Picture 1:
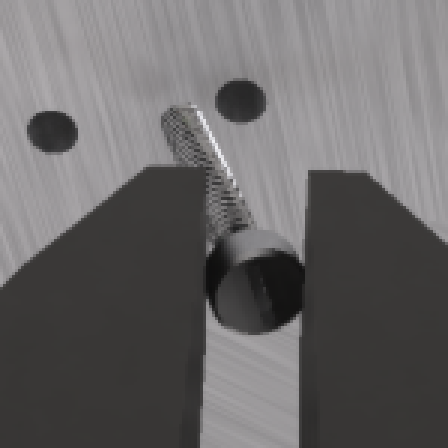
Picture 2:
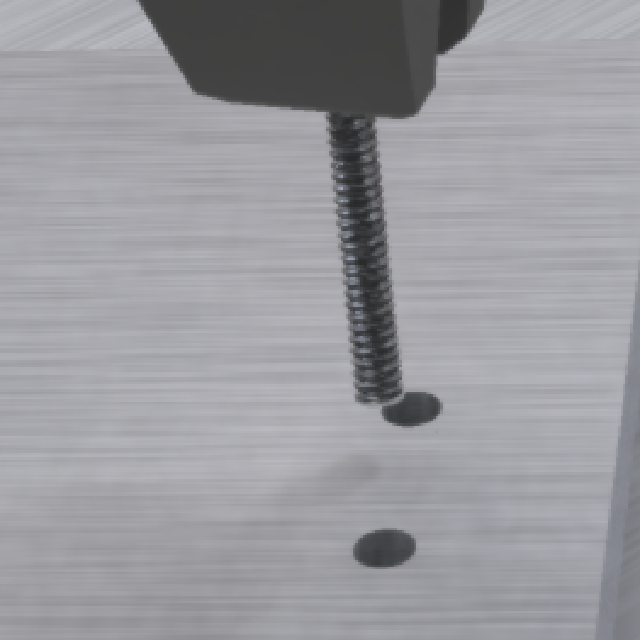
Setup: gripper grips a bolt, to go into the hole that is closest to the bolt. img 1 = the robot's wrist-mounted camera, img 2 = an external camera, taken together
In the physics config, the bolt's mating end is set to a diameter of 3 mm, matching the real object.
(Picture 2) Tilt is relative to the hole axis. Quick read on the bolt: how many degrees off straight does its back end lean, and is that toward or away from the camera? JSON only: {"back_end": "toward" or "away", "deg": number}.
{"back_end": "away", "deg": 15}

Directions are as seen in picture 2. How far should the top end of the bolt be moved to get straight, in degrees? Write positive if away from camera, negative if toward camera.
-15°

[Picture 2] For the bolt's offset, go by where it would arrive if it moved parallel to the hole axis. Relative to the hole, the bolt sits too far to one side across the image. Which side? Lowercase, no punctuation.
left

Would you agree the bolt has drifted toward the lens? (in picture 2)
Yes

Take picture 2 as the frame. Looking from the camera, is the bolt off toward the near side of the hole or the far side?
Near side

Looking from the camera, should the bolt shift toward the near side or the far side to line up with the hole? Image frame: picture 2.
Far side
